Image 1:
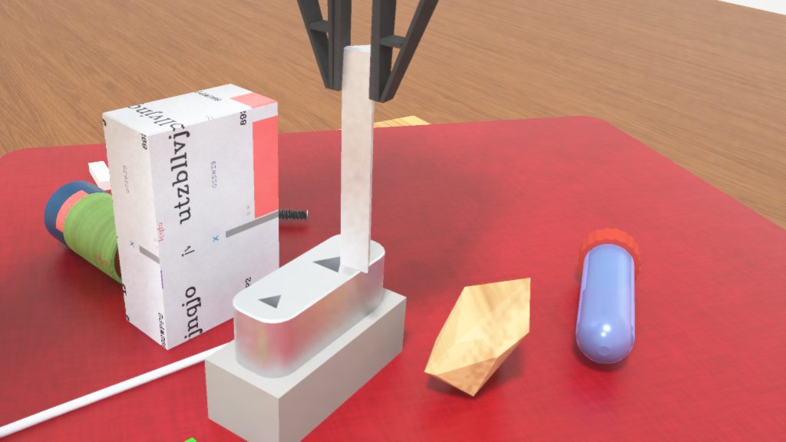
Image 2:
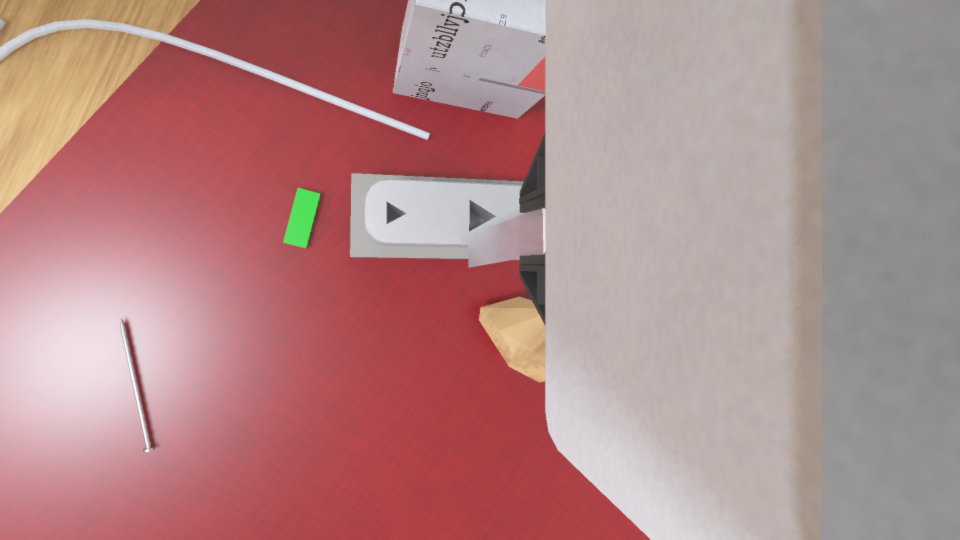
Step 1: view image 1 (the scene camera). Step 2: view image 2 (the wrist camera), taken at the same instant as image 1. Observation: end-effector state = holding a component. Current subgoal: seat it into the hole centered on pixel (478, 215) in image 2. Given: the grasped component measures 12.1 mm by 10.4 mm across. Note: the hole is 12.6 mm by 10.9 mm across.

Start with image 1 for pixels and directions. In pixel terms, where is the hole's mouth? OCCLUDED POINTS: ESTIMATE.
(330, 263)
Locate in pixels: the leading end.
(359, 266)
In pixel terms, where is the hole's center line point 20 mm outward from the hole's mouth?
(331, 216)
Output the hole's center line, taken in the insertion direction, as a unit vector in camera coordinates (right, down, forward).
[-0.06, 0.89, 0.45]
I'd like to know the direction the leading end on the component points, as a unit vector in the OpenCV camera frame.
[-0.04, 0.92, 0.40]
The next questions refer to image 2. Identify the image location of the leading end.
(476, 252)
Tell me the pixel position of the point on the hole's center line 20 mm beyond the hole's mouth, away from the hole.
(490, 211)
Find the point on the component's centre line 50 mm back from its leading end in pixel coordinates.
(518, 240)
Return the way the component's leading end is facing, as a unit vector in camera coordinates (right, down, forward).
[-0.26, 0.05, 0.96]
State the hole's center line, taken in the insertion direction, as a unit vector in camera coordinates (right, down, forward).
[-0.22, 0.00, 0.98]
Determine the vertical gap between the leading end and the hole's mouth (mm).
5 mm
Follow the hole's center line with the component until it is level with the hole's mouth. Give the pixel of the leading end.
(474, 252)
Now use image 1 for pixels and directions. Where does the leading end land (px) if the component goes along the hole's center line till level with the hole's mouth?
(358, 277)
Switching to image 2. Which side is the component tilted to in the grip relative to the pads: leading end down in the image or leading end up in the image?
Down
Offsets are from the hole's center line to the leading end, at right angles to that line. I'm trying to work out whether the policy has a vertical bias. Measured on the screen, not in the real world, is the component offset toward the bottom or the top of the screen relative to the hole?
Bottom
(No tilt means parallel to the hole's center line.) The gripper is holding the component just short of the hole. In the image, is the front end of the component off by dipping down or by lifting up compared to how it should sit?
down
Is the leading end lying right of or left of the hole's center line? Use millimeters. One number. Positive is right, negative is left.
-2
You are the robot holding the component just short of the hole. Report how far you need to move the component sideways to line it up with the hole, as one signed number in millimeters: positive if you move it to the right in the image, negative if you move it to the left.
+2 mm
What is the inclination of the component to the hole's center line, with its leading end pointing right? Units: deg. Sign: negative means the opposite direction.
-2
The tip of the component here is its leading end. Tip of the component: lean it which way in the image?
Right
